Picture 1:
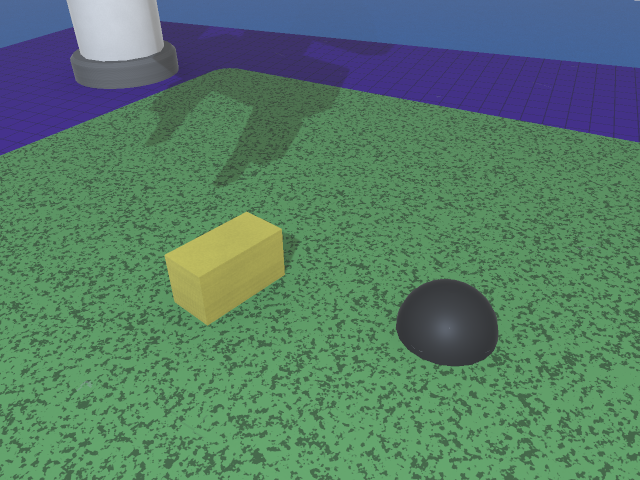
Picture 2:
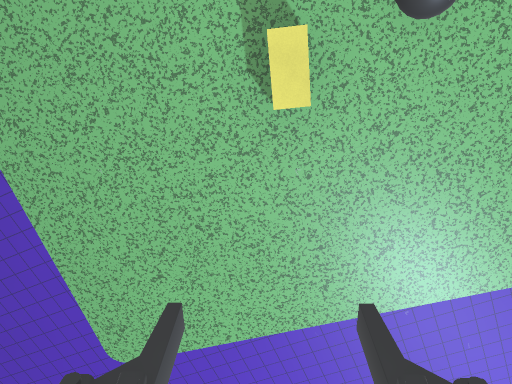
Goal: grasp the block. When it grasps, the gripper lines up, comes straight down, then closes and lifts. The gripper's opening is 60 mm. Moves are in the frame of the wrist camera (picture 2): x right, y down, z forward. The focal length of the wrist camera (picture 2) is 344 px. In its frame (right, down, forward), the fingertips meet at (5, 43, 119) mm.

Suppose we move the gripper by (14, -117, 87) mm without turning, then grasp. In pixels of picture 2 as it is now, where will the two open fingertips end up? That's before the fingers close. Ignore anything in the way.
(236, 69) and (337, 67)

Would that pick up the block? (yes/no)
yes
